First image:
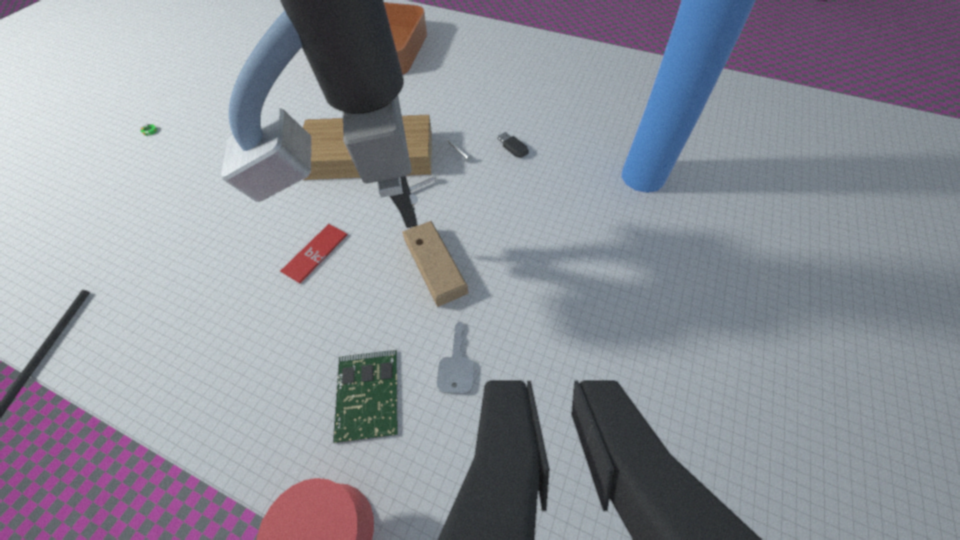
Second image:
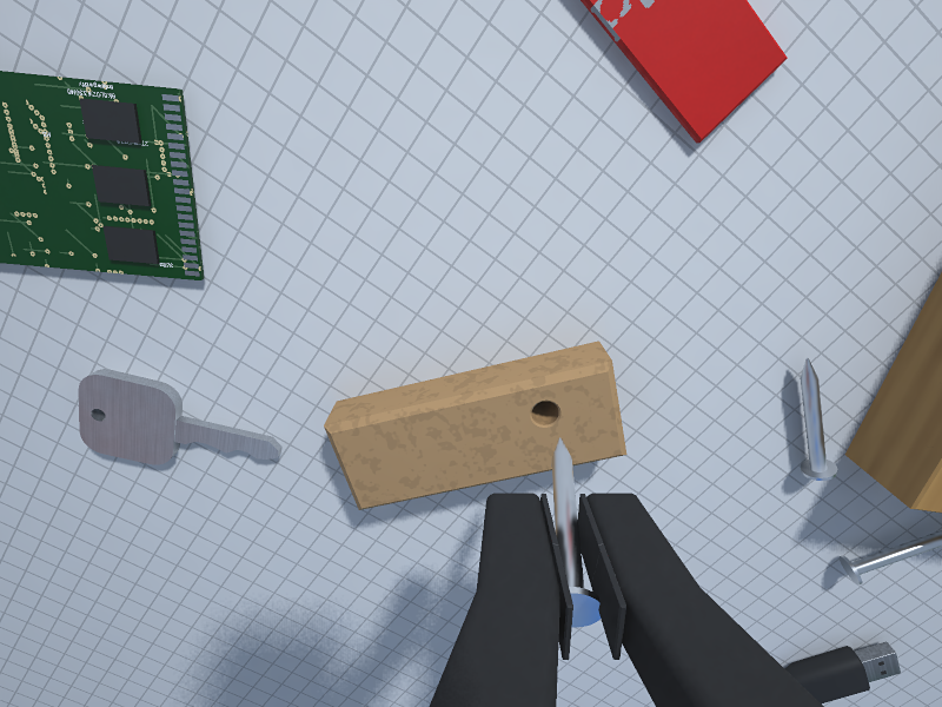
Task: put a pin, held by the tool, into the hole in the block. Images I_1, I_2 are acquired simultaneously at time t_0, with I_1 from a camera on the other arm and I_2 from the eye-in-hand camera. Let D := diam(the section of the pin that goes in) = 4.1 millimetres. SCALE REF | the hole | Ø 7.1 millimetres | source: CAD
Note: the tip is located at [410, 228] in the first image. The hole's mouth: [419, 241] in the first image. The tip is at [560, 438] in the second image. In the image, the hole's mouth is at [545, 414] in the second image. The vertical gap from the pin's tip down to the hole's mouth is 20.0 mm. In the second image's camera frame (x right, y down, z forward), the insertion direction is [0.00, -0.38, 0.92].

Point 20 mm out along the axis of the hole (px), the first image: [416, 227]
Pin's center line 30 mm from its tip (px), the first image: [411, 206]
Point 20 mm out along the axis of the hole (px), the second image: [558, 459]
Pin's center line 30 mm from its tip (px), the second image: [569, 562]
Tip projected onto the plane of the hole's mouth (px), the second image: [547, 396]
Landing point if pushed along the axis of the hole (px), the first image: [413, 242]
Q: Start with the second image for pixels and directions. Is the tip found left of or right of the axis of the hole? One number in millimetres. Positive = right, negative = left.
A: +2
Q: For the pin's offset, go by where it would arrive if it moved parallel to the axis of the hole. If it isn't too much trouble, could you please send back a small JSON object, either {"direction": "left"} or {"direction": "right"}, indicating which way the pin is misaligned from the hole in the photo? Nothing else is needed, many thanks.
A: {"direction": "right"}
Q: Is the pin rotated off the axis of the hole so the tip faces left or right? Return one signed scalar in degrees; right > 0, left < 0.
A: +9
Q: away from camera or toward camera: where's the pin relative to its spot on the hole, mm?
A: toward camera, 5 mm
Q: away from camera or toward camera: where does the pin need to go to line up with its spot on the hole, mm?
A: away from camera, 5 mm
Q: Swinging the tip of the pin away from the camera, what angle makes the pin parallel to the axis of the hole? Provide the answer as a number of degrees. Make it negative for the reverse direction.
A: +8
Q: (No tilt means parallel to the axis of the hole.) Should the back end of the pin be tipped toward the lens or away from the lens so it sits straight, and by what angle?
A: Toward the lens, 8°
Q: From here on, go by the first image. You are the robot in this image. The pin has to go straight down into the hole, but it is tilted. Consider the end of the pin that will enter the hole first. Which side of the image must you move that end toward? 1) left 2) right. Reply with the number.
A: 2
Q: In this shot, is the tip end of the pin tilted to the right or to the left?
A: It's tilted to the left.
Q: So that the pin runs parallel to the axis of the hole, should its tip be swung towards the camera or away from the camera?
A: Towards
